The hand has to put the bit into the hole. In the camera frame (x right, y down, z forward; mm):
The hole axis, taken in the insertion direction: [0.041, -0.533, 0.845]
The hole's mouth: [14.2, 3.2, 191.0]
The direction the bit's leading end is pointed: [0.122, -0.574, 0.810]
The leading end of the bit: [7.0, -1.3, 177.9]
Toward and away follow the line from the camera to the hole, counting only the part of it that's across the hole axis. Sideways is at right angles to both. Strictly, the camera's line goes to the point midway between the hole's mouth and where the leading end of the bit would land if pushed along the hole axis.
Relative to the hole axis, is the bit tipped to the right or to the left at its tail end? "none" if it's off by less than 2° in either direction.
left
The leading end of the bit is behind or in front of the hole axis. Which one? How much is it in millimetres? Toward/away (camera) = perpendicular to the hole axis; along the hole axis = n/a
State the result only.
11.0 mm in front
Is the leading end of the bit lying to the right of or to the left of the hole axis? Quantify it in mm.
6.4 mm left
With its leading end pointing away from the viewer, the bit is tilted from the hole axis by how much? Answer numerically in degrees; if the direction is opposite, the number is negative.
-2.9
